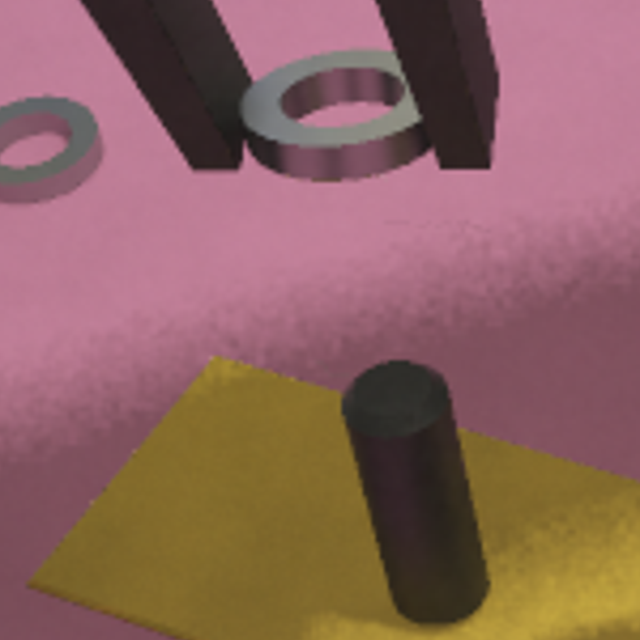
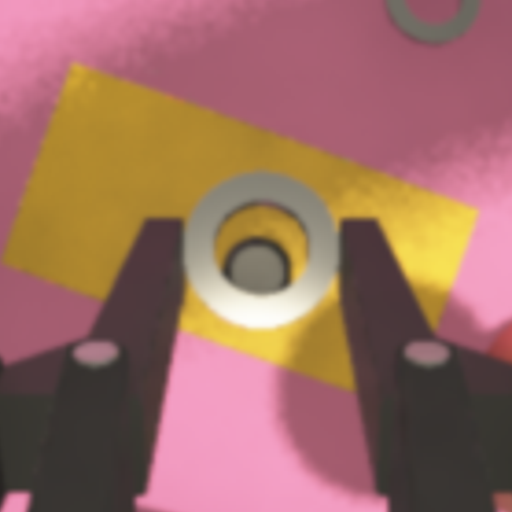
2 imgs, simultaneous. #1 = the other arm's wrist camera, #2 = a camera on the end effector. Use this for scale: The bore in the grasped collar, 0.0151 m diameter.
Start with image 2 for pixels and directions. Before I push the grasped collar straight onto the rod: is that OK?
No. Swing the grasped collar's tail end 10° down in the image, pivoting on its leading end. Move the grasped collar 1 mm left and 4 mm down in the image. Then push it straight on.
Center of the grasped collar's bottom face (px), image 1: (348, 132)
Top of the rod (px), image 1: (392, 387)
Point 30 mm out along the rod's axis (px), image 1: (349, 209)
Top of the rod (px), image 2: (257, 272)
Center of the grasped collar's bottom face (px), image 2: (261, 252)
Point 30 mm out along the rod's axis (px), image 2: (257, 278)
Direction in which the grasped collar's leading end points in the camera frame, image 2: [-0.01, 0.14, 0.99]
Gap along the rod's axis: 38 mm
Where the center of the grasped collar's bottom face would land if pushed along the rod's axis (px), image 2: (260, 250)
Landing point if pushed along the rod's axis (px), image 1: (402, 364)

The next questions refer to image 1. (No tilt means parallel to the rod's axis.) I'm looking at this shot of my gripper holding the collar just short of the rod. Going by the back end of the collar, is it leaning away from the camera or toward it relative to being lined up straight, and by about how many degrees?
Away from the camera, 9°

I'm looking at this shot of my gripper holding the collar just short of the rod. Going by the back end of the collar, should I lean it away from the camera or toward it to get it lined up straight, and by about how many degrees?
Toward the camera, 9°
